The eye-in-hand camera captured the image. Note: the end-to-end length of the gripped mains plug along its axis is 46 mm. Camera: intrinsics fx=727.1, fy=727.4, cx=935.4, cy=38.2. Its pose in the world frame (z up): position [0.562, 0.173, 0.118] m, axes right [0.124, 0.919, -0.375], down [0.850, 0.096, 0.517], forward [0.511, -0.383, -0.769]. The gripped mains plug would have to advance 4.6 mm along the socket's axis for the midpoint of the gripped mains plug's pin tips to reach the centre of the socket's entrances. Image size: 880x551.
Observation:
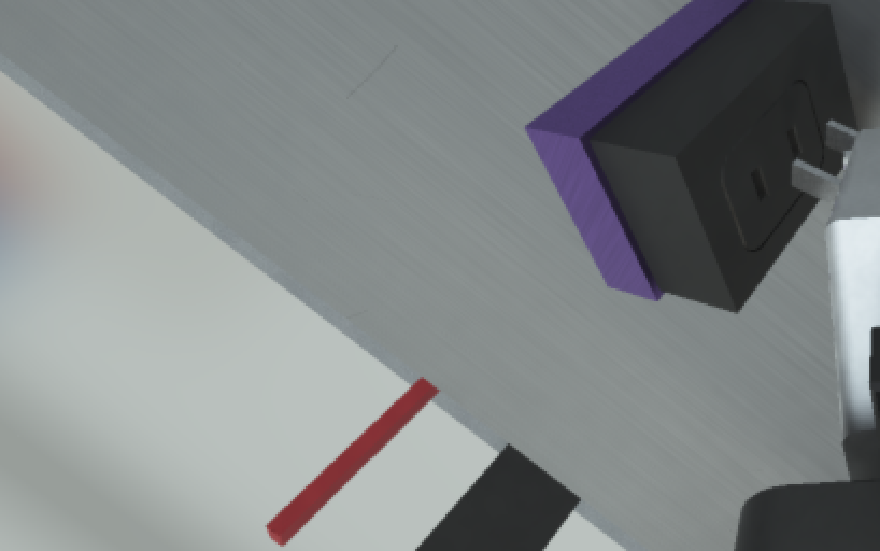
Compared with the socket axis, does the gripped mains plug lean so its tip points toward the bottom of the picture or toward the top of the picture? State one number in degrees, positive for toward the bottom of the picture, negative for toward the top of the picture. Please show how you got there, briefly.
Tip at (809, 151)
10 mm back along its center line: (853, 171)
If it were straight, that would be at (853, 158)
The difference has a component of 12.0 px toward the bottom of the picture
At about 5.16 px/mm, that's 12.0 / 5.16 = 2.3 mm
Its back end leans asin(2.3 / 10) = 13° that way, so its tip points toward the top of the picture
Final answer: -13
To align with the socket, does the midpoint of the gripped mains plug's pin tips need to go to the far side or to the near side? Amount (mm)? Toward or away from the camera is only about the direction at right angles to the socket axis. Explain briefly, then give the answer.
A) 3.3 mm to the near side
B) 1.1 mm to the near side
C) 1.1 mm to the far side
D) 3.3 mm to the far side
Tip at (809, 151), socket at (778, 163)
Gap along the axis ≈ 4.6 mm
Pushed straight in, it lands at (790, 147)
Its miss has a component of 8.9 px to the far side
Scale that way ≈ 2.72 px/mm
Offset = 8.9 / 2.72 = 3.3 mm
Final answer: A
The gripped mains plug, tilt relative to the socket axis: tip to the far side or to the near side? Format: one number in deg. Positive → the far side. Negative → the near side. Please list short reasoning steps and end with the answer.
If it were straight, the gripped mains plug would be seen about 59° from end-on
It's seen about 70° from end-on
Its back end leans 70 - 59 = 11° to the far side, so its tip points to the near side
Final answer: -11
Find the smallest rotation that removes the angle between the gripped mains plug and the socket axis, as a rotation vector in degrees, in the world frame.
[-2, 0, 17]
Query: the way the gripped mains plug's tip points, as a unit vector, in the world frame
[-0.29, -0.96, -0.04]
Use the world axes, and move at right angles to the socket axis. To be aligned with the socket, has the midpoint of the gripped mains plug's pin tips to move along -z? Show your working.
Move toward the bottom of the picture ≈ 3.5 mm, along [0.70, 0.00, 0.71]
Move to the far side ≈ -3.3 mm, along [0.71, 0.00, -0.70]
z: 3.5 × 0.71 + -3.3 × -0.7 = 4.8 mm
Final answer: no
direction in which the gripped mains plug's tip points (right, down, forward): [-0.90, -0.36, 0.25]
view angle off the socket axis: 57 degrees
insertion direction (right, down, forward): [-0.92, -0.10, 0.38]
